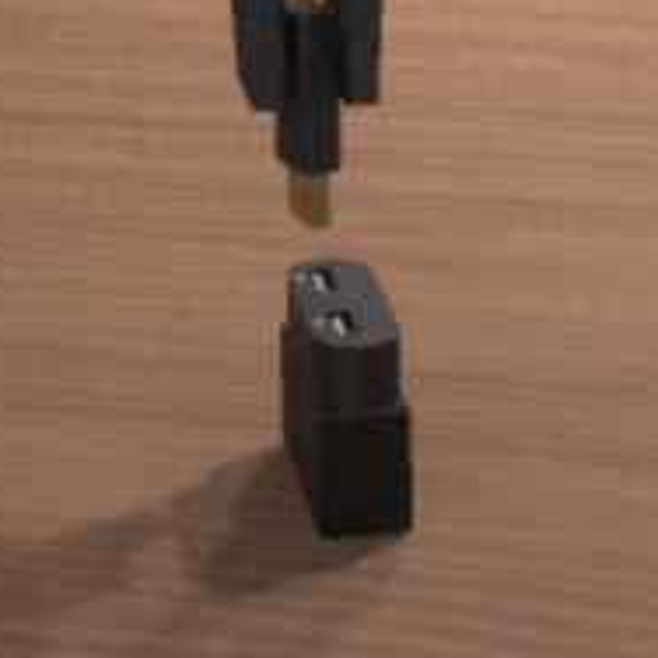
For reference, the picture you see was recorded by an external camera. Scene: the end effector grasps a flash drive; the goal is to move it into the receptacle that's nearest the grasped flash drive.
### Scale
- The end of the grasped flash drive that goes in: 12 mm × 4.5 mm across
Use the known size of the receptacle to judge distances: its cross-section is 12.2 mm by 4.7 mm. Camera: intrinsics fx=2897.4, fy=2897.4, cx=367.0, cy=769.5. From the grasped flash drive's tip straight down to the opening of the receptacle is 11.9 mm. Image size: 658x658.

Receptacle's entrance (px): (323, 278)
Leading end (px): (309, 219)
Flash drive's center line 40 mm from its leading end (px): (305, 31)
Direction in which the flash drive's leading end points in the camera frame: [0.01, 0.86, 0.51]
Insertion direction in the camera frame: [0.01, 0.86, 0.51]
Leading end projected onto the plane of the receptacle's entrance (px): (310, 273)
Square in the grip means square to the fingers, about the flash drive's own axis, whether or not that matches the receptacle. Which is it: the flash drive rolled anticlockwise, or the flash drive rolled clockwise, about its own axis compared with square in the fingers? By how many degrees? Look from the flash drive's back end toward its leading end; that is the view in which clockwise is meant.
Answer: Can't tell exactly from this view: probably between 10 degrees clockwise and 20 degrees anticlockwise. A closer look or another angle would help.
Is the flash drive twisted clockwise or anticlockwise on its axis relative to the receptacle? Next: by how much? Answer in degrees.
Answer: Hard to tell from this view: somewhere between 6 degrees anticlockwise and 35 degrees anticlockwise. I'd look again from closer, or from another side.
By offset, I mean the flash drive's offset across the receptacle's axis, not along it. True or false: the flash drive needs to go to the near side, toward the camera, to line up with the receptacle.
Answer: True
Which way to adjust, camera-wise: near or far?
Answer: Near.
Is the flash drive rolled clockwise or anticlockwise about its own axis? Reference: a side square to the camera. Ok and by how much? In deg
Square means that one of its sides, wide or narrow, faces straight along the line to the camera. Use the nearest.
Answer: Can't tell exactly from this view: probably between 11 degrees anticlockwise and 40 degrees anticlockwise. A closer look or another angle would help.
